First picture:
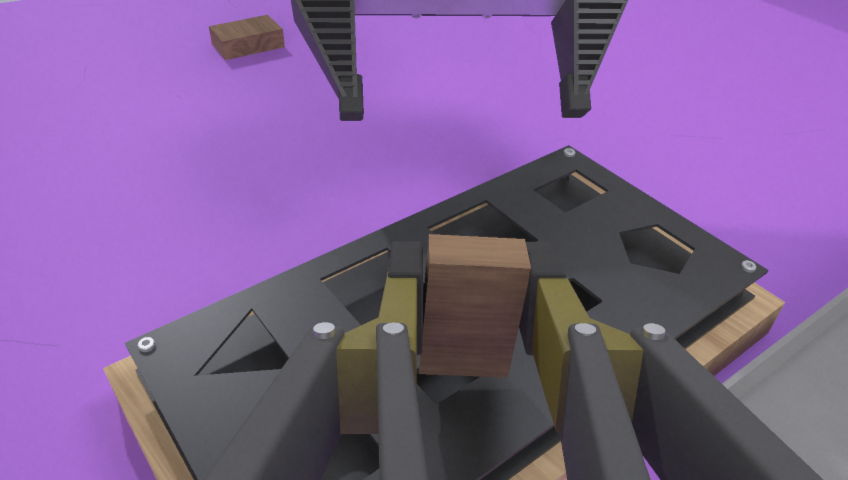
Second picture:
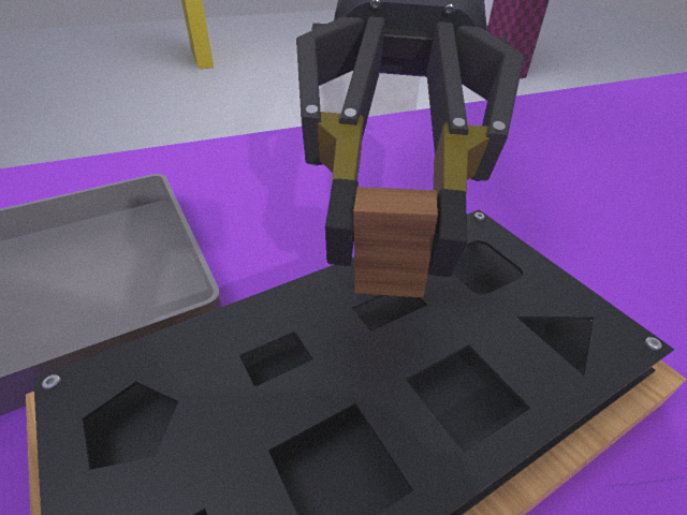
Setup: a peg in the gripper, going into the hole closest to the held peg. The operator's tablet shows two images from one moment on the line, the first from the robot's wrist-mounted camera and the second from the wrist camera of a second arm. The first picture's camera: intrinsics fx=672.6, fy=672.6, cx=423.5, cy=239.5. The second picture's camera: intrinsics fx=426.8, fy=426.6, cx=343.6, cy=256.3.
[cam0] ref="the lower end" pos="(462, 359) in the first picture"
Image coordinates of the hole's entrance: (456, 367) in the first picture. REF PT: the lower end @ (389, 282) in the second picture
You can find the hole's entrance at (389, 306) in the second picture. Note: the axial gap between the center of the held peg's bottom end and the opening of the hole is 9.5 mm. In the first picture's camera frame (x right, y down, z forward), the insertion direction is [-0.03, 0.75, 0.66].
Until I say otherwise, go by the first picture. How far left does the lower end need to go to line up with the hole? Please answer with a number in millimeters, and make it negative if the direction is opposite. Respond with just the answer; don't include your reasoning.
+2
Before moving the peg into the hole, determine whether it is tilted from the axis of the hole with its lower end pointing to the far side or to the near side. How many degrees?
5° to the near side
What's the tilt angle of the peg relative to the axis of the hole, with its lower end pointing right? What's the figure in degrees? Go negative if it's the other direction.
-2
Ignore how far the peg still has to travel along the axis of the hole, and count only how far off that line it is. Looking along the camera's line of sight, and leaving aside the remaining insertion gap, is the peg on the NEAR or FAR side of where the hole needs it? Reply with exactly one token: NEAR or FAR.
NEAR
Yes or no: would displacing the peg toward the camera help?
No
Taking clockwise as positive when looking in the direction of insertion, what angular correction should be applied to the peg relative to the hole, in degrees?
-37°
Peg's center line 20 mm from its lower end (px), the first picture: (469, 311)
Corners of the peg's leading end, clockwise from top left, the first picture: (418, 342), (503, 346), (508, 377), (418, 373)
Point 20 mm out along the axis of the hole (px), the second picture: (394, 271)
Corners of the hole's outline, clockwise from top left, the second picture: (351, 307), (406, 283), (427, 305), (370, 331)
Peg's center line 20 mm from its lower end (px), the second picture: (392, 247)
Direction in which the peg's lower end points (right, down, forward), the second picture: [0.03, 0.69, 0.72]
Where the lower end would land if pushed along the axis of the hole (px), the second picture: (387, 298)
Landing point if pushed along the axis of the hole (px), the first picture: (460, 378)
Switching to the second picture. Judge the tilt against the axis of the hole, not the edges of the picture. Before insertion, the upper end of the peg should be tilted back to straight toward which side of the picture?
Right
